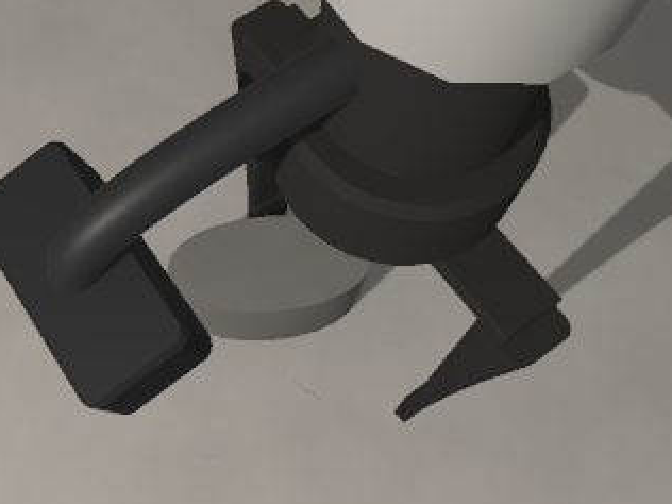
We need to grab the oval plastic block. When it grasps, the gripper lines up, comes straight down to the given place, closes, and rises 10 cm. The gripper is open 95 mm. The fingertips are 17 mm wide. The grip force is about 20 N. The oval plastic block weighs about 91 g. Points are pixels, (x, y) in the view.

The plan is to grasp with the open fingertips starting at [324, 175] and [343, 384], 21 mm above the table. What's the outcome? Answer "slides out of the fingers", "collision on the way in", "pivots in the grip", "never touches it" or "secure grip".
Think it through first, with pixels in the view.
Way in: clear.
The fingers overlap it by 17 mm from their tips.
Width at the pads: 36 mm
Once gripped, the pads press on it about 15° from head-on.
Weight: about 91 g
Center of mass: [267, 279], 28 mm horizontally from the middle of where it's gripped
The pads can hold that.
Answer: secure grip
